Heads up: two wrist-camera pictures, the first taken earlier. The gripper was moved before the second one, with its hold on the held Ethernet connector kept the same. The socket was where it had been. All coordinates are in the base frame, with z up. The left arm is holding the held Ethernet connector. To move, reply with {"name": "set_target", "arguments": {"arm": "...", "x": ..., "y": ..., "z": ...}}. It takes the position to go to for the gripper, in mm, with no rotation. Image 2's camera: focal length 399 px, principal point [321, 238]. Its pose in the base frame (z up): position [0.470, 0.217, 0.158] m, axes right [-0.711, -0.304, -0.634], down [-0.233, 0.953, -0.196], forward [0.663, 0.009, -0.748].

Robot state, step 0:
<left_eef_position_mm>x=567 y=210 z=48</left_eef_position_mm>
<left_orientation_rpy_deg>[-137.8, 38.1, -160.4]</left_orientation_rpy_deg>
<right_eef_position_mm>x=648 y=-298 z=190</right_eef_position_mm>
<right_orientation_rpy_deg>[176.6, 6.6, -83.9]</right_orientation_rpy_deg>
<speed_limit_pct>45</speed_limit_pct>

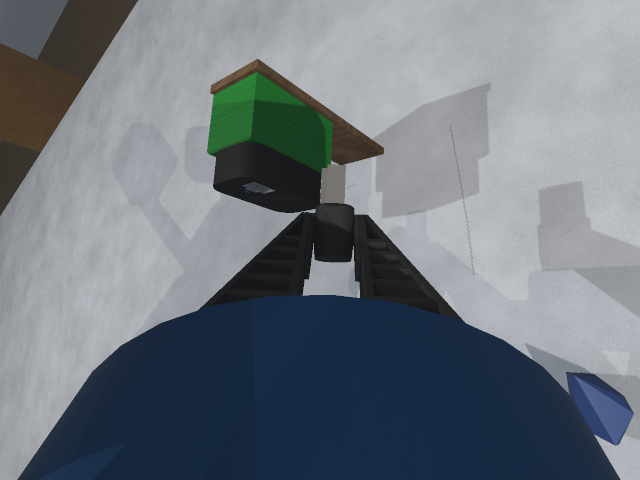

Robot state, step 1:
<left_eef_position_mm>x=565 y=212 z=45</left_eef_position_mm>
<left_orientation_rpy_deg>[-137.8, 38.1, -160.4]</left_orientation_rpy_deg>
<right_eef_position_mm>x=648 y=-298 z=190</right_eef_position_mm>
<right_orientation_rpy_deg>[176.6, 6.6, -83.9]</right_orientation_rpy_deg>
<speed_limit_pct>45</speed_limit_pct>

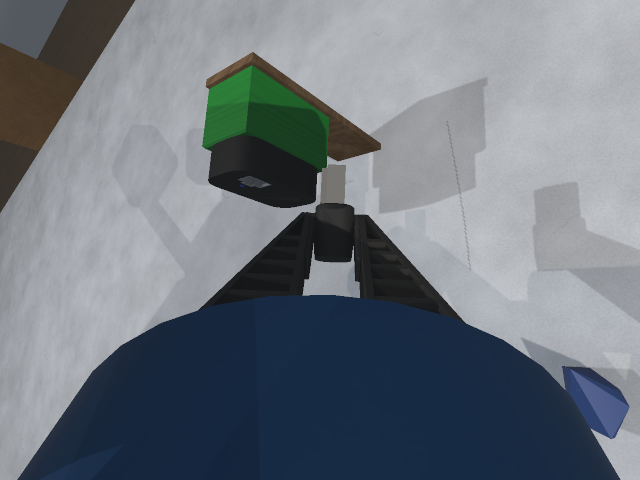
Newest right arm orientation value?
[176.6, 6.6, -83.9]
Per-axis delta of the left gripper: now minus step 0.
x=-2 y=2 z=-3
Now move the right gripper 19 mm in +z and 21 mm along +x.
{"name": "set_target", "arguments": {"arm": "right", "x": 669, "y": -298, "z": 209}}
